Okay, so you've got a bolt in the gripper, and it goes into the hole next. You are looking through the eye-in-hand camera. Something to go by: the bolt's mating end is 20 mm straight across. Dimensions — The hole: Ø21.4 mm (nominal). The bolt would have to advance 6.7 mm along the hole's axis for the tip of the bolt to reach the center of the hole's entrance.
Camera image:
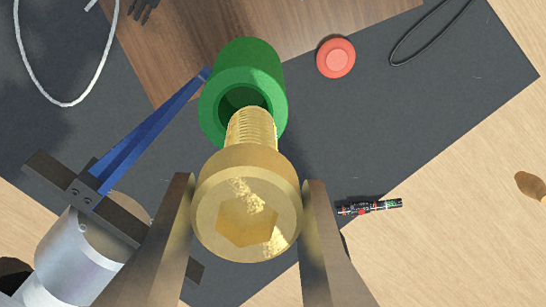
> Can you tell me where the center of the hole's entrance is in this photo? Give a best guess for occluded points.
(242, 113)
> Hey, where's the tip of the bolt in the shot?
(251, 128)
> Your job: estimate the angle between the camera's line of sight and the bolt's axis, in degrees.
20.0 deg
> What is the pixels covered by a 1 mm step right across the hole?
2.4
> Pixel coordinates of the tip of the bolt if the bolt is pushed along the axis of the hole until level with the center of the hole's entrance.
(252, 123)
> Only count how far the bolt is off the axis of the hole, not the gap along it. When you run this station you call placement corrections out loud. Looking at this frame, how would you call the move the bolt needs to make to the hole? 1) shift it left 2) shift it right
1
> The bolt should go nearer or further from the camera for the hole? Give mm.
Nearer, 3.7 mm.
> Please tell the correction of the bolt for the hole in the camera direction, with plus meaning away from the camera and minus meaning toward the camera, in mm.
-3.7 mm
